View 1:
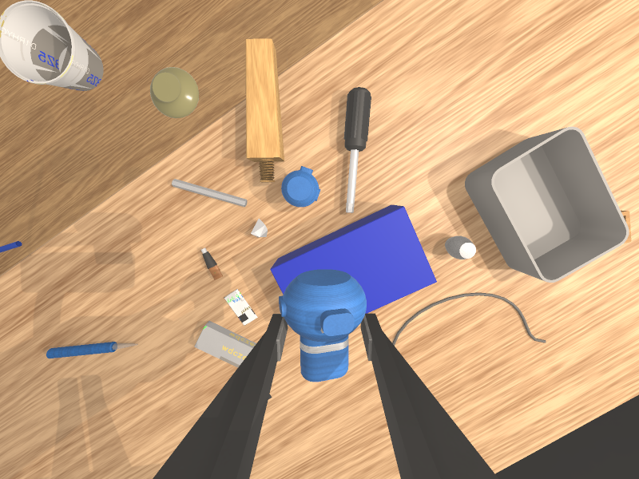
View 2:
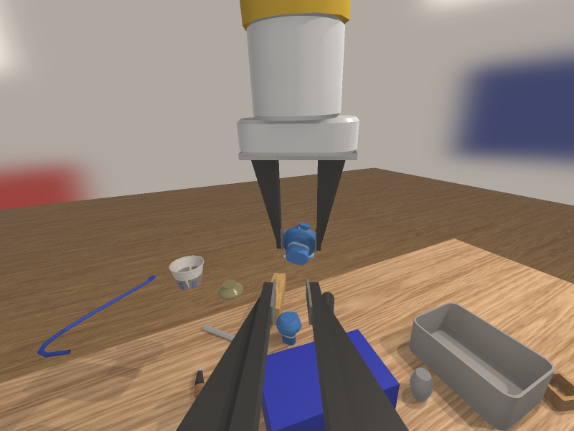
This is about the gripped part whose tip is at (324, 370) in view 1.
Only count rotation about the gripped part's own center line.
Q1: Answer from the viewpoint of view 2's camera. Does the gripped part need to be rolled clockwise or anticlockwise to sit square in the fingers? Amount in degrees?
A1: anticlockwise, 15°
